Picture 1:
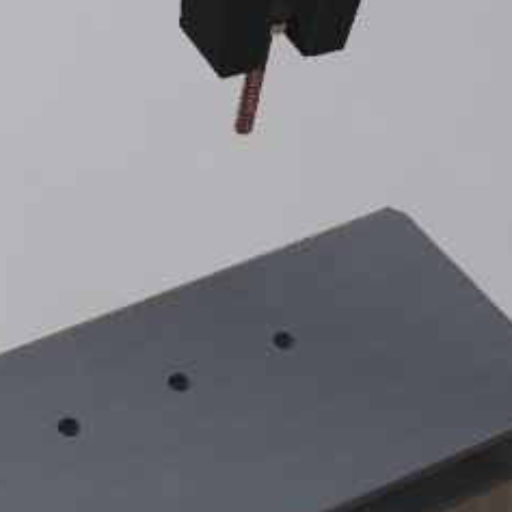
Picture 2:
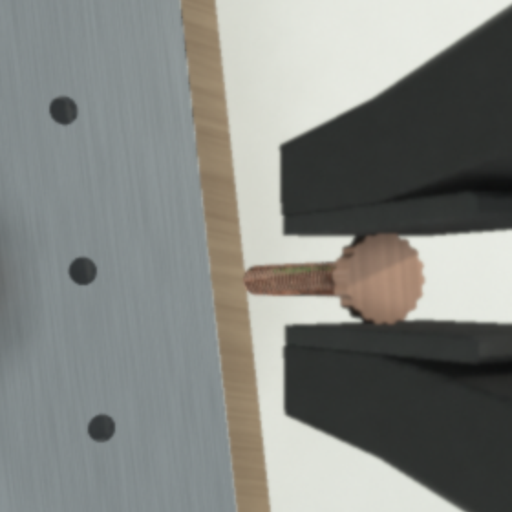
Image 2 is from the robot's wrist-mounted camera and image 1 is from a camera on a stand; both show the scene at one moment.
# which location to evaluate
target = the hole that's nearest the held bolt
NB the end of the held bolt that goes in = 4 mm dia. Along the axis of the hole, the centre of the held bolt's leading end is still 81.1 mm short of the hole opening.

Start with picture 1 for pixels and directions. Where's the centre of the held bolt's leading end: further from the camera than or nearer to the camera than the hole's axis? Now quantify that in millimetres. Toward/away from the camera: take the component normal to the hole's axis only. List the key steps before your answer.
Picture 1: leading end at [242, 129], hole at [179, 382]
Picture 2: leading end at [256, 280], hole at [82, 271]
Let g be the gap along the axis, d the offset away from picture 1's camera, and s the offset to the right in picture 1
s ≈ 2.1 mm
In picture 1 it looks 54.8 mm out along the axis: 0.67 g + 0.75 d = 54.8
In picture 2 it looks 2.3 mm across the axis (down is positive): 0.64 d + 0.77 s = 2.3
Solving: g = 80.6 mm, d = 1.1 mm
=> 1.1 mm further
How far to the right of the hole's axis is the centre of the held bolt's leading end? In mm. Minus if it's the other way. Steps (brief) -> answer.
Leading end at [242, 129], hole at [179, 382]
Gap along the axis ≈ 81.1 mm
Pushed straight in, it lands at [188, 381]
Its miss has a component of 8.8 px to the right
Scale that way ≈ 4.23 px/mm
Offset = 8.8 / 4.23 = 2.1 mm
=> 2.1
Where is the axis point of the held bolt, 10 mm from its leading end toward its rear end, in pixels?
[250, 93]
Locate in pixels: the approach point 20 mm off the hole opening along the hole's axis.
[191, 326]
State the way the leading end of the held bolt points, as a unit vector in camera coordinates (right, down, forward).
[-0.06, 0.73, 0.68]
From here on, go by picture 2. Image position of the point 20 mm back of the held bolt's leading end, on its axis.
[330, 279]
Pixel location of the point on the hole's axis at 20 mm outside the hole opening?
[114, 269]
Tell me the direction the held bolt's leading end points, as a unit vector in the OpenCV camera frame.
[-0.49, -0.02, 0.87]
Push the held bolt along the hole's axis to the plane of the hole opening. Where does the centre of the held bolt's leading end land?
[81, 283]
